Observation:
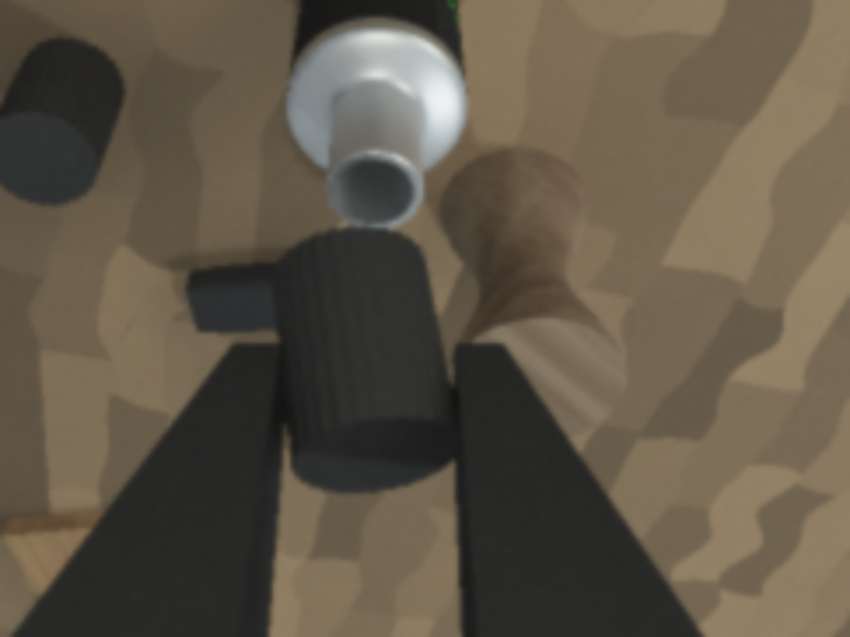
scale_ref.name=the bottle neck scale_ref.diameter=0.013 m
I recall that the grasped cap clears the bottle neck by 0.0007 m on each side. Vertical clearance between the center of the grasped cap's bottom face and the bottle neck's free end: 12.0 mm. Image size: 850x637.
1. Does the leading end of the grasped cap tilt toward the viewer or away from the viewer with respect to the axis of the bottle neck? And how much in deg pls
15 degrees toward
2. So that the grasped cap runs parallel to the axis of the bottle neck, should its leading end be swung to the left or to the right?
right
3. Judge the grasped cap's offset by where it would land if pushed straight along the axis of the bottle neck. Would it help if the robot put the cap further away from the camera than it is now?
No
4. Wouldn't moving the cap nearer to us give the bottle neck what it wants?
Yes
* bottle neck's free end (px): [374, 192]
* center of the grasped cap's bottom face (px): [349, 272]
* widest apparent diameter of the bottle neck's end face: 97 px
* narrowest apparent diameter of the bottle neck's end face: 79 px
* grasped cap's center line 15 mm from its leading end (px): [364, 374]
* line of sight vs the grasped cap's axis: 56 degrees
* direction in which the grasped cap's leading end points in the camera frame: [-0.15, -0.82, 0.56]
